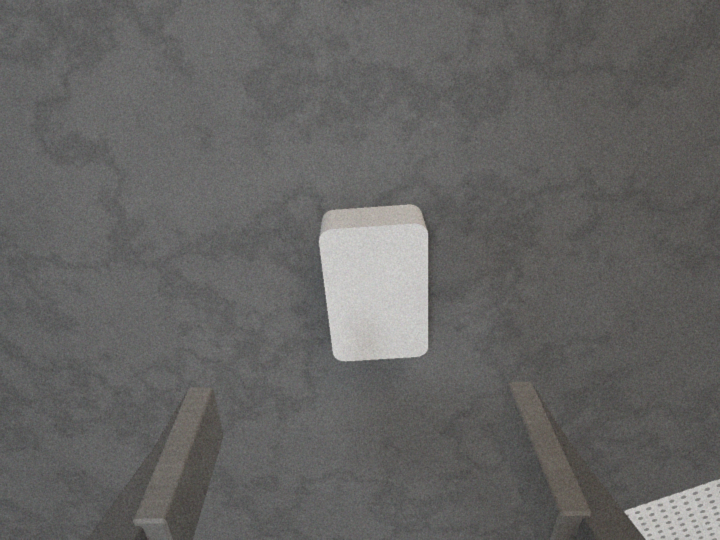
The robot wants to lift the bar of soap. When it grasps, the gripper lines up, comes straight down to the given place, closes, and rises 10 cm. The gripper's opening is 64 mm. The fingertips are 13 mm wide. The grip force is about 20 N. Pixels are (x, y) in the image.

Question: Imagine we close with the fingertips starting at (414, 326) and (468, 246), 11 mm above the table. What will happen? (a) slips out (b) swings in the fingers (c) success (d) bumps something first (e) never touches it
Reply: d
